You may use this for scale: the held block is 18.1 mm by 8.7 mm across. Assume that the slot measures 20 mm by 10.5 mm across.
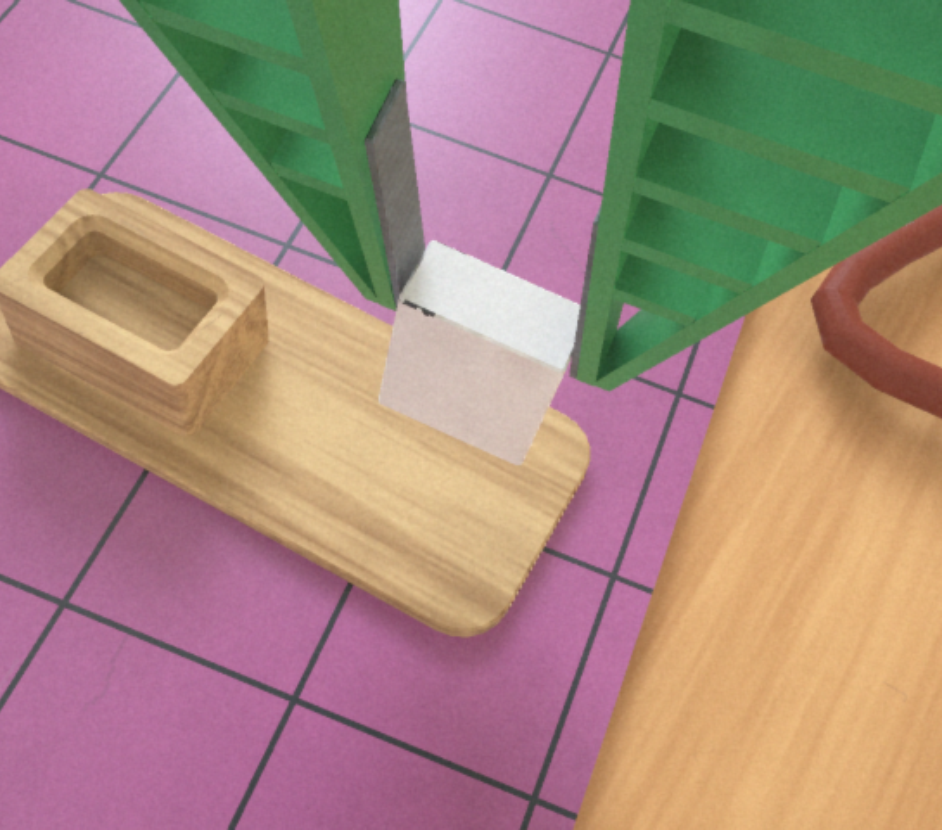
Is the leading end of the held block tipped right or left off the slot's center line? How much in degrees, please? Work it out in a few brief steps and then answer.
Leading end at (462, 406)
20 mm back along its center line: (494, 312)
If it were straight, that would be at (479, 305)
The difference has a component of 13.6 px right
At about 9.68 px/mm, that's 13.6 / 9.68 = 1.4 mm
Its rear end leans asin(1.4 / 20) = 4° that way, so its leading end points left
Final answer: Left, 4°
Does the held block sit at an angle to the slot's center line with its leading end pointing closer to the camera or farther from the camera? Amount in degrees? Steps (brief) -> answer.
If it were straight, the held block would be seen about 32° from end-on
It's seen about 30° from end-on
Its rear end leans 32 - 30 = 2° closer to the camera, so its leading end points farther from the camera
Final answer: Farther, 2°
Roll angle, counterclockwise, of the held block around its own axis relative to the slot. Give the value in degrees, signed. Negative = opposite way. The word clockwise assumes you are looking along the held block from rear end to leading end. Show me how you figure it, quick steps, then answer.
Across its leading end, its midline runs from (391, 374) to (533, 438)
Matched to the slot, that would run from (395, 368) to (530, 445)
So it's rolled about 6° counterclockwise
Final answer: +6
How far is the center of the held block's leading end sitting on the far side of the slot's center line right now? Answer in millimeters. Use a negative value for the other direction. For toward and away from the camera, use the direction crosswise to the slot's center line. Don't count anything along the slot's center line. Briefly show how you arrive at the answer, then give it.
Leading end at (462, 406), slot at (129, 282)
Gap along the axis ≈ 4.4 mm
Pushed straight in, it lands at (459, 425)
Its miss has a component of 160.6 px closer to the camera
Scale that way ≈ 6.86 px/mm
Offset = 160.6 / 6.86 = 23.4 mm
Final answer: -23.4
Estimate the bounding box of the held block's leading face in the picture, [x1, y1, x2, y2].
[376, 346, 546, 468]
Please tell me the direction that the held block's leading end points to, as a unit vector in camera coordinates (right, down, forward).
[-0.19, 0.47, 0.86]
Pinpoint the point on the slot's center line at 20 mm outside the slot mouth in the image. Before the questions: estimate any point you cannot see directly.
(101, 171)
